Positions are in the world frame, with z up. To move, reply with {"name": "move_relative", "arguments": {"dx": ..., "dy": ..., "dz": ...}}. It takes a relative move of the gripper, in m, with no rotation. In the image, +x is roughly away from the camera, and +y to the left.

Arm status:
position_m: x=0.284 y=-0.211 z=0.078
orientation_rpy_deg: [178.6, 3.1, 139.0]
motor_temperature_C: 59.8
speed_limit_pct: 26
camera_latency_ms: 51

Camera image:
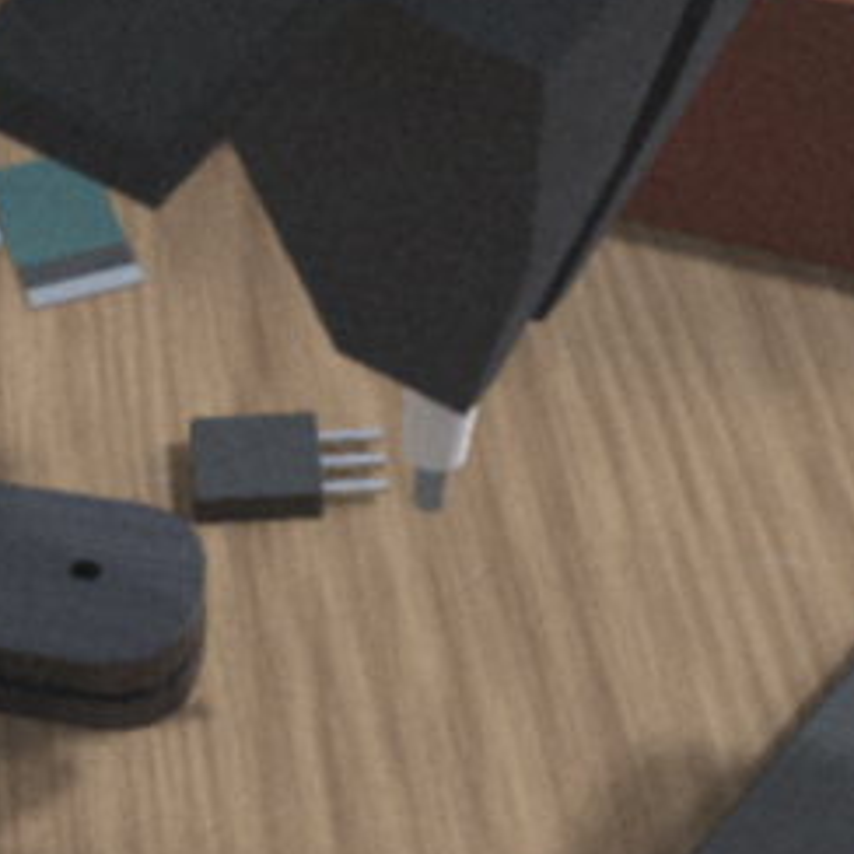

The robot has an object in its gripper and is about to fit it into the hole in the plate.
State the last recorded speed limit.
26%
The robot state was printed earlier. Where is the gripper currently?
x=0.284 y=-0.211 z=0.078
